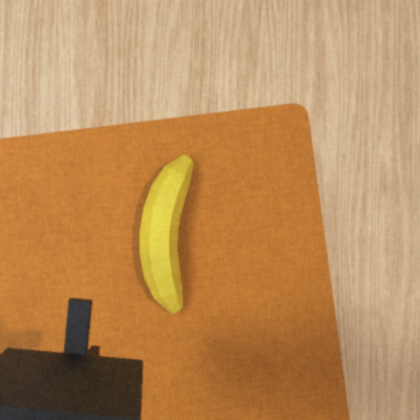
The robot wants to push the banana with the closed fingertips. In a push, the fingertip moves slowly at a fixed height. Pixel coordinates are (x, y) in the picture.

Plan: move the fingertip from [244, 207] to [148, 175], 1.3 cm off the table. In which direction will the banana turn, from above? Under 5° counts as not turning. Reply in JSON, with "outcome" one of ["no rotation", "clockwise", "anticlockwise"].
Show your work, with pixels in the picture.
In the picture, it goes mostly left.
The center of mass is at [164, 232].
The push's line passes above the center of mass.
Pushing left, above the center of mass, turns it counterclockwise.
Answer: {"outcome": "anticlockwise"}
